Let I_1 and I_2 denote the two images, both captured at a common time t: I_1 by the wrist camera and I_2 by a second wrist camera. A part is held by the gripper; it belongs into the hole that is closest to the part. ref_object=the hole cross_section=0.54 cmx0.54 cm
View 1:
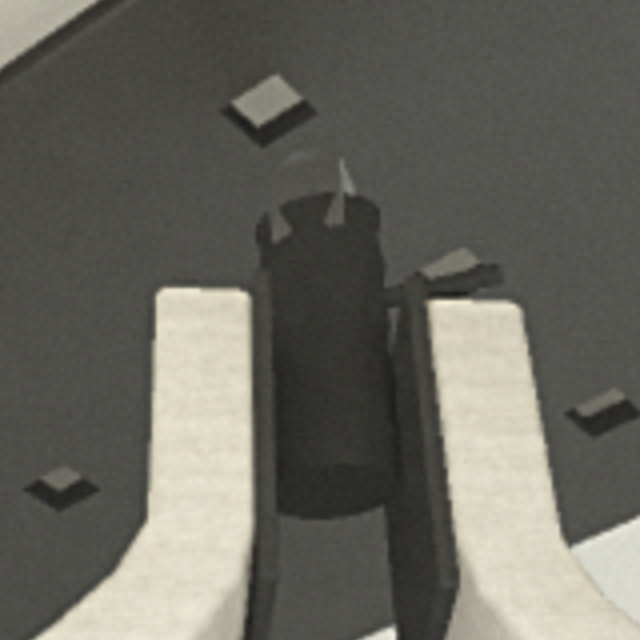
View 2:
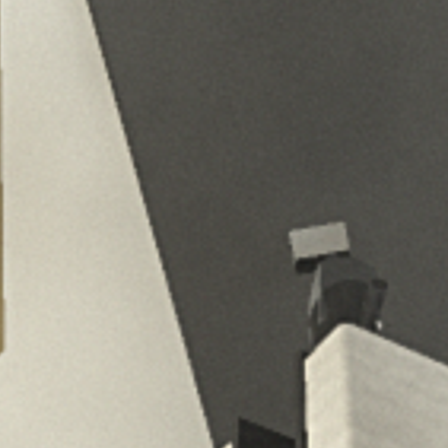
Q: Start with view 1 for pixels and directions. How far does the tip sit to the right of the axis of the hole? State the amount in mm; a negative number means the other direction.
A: +3

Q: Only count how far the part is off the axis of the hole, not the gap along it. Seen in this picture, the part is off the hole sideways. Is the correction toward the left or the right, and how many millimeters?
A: Toward the left, 3 mm

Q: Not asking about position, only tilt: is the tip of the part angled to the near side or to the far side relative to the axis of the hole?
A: far side

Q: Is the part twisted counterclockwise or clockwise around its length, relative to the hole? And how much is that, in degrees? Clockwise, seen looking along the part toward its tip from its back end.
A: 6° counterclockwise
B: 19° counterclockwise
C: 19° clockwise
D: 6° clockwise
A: C

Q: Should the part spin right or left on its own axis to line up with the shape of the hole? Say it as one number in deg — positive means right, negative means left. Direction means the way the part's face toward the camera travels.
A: -19

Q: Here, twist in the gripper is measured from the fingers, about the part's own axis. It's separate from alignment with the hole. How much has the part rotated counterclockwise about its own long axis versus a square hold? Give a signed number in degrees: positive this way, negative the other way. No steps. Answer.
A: +22

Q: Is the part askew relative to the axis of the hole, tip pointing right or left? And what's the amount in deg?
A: 5° right

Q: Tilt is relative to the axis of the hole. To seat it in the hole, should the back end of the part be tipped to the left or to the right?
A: right

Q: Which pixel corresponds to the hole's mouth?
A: [268, 112]

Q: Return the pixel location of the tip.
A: [313, 158]

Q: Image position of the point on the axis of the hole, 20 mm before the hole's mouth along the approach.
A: [305, 318]

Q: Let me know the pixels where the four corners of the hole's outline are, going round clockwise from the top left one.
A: [218, 111], [276, 74], [319, 113], [261, 149]

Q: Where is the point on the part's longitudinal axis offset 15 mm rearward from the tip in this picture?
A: [322, 315]

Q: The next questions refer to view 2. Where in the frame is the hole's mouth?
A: [320, 248]

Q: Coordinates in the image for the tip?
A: [340, 263]

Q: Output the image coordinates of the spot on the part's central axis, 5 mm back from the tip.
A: [343, 302]

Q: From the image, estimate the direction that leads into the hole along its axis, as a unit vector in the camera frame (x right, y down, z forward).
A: [0.00, -0.61, 0.80]

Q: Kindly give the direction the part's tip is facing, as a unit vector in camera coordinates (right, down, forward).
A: [0.06, -0.66, 0.74]

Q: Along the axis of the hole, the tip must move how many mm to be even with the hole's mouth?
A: 5 mm

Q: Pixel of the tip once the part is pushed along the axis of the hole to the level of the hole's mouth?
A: [334, 229]

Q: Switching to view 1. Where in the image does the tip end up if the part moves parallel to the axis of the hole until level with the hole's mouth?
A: [303, 110]
